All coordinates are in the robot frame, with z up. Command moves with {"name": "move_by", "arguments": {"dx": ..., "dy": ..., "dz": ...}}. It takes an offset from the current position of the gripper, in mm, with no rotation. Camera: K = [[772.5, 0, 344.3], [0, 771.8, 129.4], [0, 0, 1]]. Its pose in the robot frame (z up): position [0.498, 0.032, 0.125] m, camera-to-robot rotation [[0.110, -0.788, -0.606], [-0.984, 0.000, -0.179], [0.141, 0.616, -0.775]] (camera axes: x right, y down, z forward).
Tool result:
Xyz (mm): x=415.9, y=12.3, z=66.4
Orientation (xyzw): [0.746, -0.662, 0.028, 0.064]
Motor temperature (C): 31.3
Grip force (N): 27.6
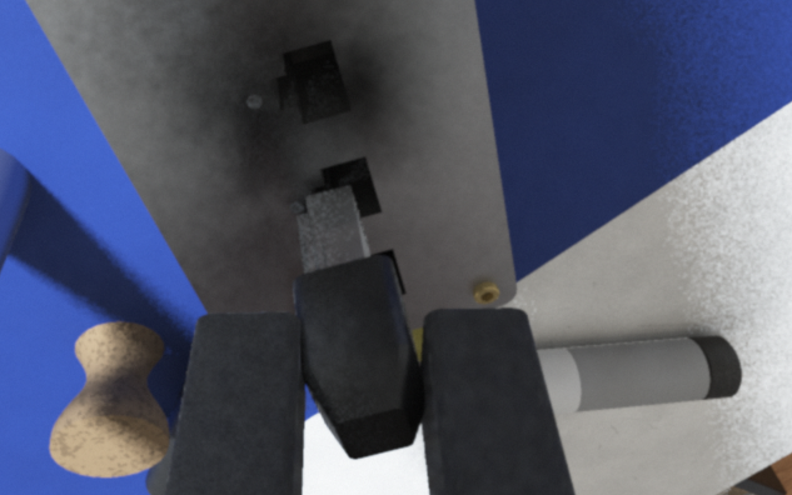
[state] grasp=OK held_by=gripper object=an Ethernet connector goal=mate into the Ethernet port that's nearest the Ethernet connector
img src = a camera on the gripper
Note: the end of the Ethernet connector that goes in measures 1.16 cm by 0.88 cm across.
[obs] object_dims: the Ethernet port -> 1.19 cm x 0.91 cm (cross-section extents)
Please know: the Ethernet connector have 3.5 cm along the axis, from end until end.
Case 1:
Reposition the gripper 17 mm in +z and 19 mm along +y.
{"name": "move_by", "arguments": {"dx": 0.0, "dy": 19.0, "dz": 17.0}}
